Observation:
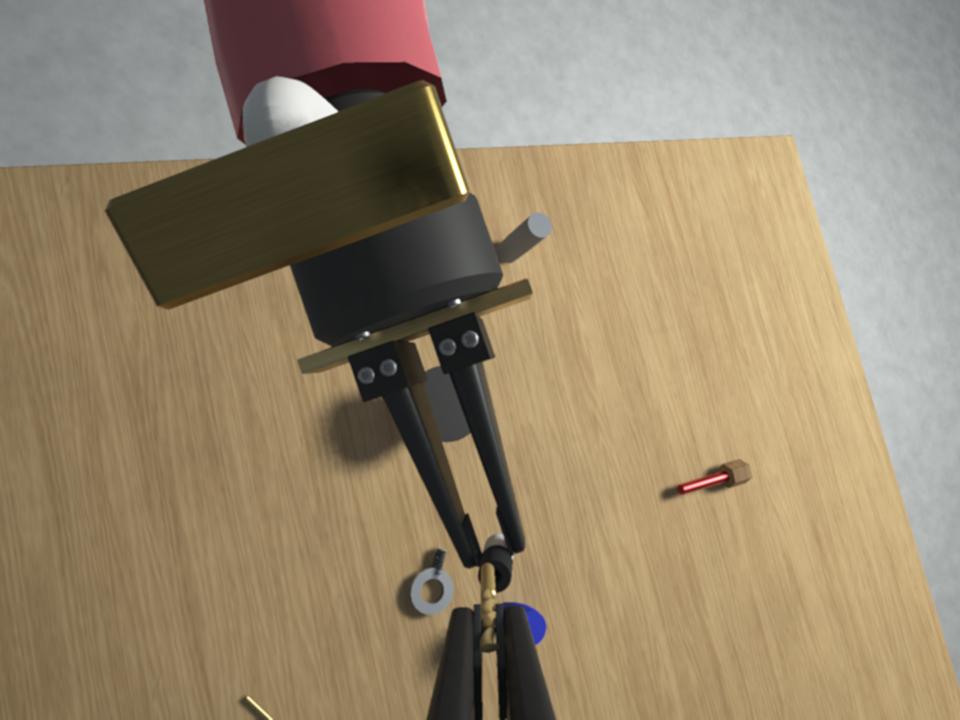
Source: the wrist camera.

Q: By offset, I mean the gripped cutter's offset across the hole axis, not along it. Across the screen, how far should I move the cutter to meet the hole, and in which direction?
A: 2.6 mm to the right
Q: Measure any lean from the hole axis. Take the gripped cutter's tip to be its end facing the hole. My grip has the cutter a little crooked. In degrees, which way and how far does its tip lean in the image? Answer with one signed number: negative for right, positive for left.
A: 3.2°
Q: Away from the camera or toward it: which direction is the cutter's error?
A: Toward the camera.
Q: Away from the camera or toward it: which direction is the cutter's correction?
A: Away from the camera.
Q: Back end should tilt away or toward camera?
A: away
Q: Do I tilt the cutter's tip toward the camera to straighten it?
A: Yes.
